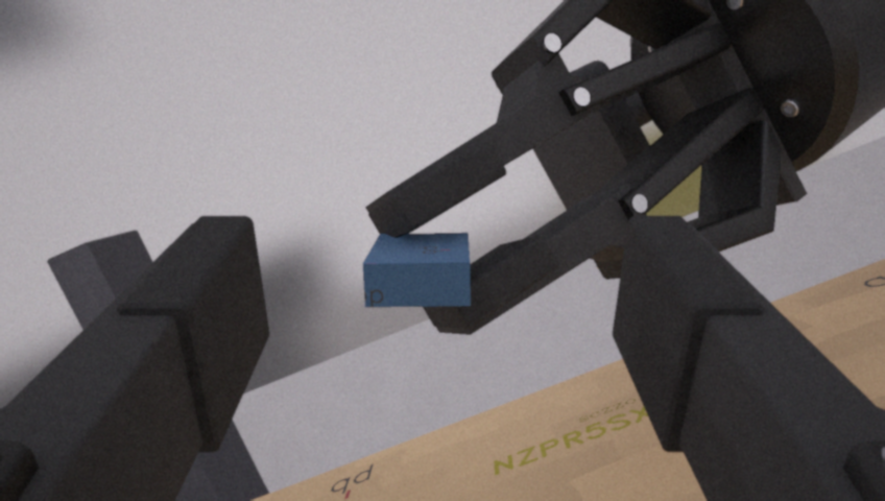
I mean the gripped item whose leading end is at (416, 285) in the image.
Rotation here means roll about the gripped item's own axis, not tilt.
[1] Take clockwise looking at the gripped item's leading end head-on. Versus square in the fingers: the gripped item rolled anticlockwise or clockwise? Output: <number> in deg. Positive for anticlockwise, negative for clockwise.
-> -29
